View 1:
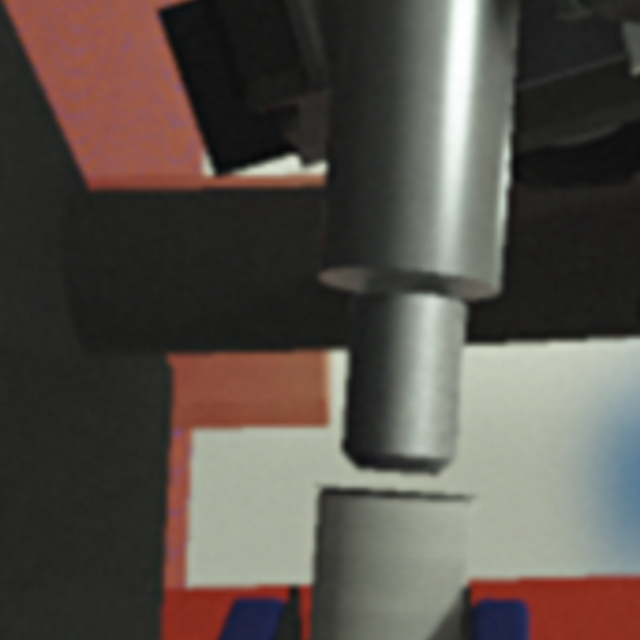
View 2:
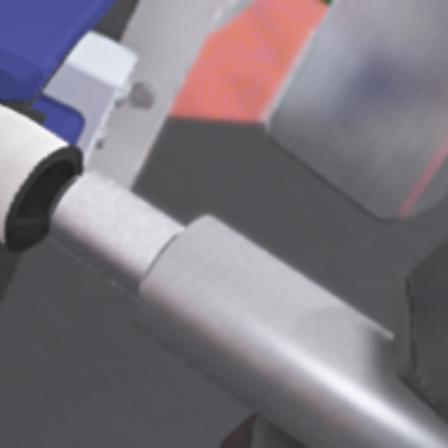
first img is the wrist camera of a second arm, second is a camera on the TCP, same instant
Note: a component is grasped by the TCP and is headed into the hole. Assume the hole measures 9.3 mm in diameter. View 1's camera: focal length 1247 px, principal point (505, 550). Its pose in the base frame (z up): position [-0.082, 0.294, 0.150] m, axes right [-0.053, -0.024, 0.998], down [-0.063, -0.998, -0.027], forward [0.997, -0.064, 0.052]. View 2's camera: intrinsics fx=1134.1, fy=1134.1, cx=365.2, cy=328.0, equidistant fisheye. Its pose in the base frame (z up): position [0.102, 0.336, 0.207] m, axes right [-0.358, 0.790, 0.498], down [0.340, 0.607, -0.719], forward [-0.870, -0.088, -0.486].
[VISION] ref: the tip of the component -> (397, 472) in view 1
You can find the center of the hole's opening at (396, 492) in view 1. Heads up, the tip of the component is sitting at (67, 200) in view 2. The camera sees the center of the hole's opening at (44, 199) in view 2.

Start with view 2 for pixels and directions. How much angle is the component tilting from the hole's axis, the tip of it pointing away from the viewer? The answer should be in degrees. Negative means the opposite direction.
0
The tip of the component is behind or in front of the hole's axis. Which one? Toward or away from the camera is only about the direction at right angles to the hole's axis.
behind
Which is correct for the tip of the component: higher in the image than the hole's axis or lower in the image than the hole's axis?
higher
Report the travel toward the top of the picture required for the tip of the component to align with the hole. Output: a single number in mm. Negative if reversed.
-1.1
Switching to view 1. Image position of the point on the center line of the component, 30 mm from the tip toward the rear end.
(423, 66)
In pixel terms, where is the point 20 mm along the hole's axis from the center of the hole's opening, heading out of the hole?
(414, 228)
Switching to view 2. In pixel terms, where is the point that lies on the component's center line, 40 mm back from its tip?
(396, 421)
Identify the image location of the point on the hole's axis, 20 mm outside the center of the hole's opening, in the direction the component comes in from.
(203, 304)
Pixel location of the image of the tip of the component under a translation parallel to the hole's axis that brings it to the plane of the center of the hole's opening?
(56, 193)
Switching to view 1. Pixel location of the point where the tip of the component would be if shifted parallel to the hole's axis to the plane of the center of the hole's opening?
(396, 492)
